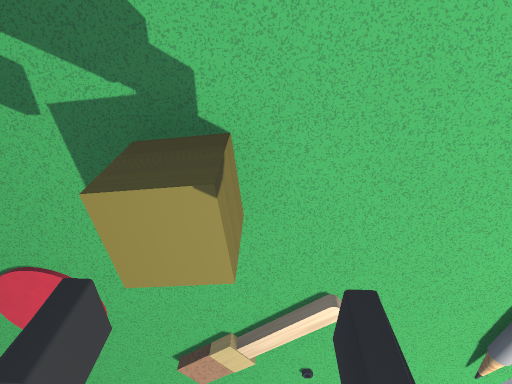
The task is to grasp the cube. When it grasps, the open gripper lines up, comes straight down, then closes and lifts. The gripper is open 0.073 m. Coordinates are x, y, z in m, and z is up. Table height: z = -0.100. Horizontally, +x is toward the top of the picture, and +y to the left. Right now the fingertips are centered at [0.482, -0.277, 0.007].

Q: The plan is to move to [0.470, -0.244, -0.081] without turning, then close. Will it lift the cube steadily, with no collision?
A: Yes.
